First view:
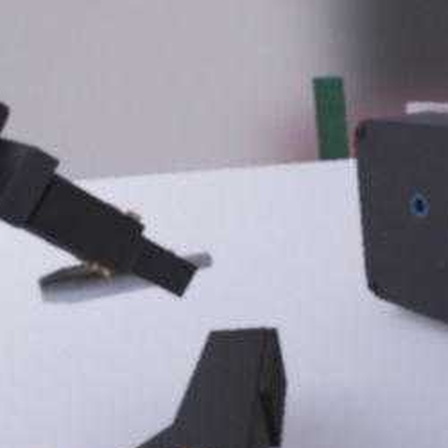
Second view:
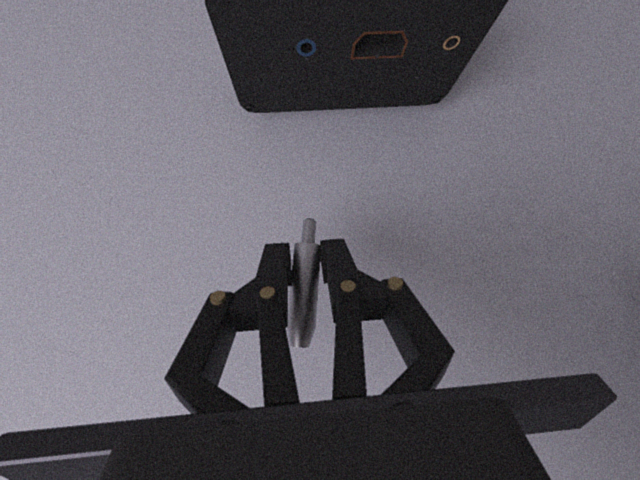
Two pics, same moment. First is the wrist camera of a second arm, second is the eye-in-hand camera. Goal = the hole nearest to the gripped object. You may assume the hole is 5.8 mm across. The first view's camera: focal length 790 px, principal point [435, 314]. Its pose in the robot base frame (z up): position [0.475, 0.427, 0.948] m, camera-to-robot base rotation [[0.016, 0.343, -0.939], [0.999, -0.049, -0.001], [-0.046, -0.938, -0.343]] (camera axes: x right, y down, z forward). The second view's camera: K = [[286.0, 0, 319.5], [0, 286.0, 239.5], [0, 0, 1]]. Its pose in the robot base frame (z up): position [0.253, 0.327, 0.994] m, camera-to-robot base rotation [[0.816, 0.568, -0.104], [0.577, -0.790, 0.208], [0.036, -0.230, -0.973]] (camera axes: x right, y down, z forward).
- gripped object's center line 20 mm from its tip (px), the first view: [145, 271]
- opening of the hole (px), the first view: [419, 205]

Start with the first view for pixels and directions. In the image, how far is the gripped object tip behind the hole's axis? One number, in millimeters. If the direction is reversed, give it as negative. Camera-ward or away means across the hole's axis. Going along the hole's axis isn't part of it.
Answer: 5.1

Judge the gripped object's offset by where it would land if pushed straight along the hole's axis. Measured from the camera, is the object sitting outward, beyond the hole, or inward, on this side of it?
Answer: Outward

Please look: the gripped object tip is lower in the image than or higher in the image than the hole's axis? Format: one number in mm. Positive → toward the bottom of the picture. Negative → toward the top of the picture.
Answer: 1.9

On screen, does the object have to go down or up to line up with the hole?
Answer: Up
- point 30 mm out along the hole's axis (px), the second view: [311, 103]

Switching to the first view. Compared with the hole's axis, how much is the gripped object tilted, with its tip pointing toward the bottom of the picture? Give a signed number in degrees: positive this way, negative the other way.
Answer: 3

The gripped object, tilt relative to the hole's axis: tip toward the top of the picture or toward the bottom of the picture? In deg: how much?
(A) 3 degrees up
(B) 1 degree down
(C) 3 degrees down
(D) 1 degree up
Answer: C
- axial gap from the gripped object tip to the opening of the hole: 82.9 mm
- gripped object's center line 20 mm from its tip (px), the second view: [306, 267]
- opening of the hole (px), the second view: [306, 48]
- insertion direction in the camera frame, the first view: [0.76, -0.26, 0.60]
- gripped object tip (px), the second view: [309, 219]
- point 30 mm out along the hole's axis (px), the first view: [354, 220]
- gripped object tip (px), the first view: [210, 259]

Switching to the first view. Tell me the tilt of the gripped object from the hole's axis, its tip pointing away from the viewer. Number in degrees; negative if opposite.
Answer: -8

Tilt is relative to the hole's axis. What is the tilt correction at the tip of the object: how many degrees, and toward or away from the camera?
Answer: 8° away from the camera
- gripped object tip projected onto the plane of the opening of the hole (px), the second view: [297, 54]
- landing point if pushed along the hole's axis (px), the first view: [412, 212]
